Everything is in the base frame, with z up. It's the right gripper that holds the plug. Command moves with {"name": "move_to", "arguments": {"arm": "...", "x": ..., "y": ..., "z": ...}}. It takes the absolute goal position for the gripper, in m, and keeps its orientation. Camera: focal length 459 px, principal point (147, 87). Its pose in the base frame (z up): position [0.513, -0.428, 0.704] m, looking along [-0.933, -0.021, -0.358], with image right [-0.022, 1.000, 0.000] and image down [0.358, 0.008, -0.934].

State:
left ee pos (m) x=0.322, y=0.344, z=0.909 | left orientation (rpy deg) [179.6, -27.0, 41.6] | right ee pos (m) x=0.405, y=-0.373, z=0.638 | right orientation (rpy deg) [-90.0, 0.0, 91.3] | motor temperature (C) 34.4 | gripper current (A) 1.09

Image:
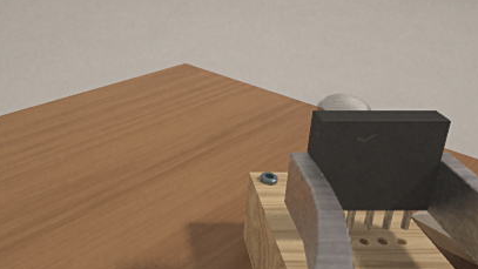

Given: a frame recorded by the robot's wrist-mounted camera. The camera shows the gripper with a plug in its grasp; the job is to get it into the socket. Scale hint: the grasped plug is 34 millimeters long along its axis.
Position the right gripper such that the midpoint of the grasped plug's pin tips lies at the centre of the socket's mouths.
{"name": "move_to", "arguments": {"arm": "right", "x": 0.405, "y": -0.373, "z": 0.634}}
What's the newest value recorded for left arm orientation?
[179.6, -27.0, 41.6]
